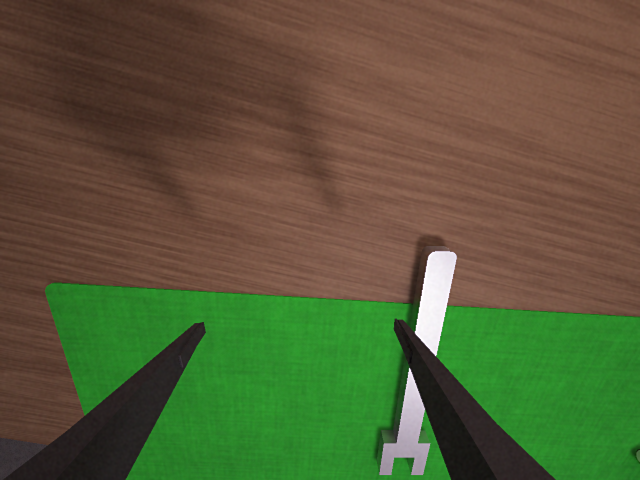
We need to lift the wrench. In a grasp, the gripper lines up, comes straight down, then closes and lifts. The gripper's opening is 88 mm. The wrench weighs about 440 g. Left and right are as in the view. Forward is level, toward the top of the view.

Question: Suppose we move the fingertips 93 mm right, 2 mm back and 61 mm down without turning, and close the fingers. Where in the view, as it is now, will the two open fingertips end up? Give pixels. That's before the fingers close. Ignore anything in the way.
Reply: (375, 273) and (499, 271)

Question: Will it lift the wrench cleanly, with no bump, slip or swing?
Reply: No.
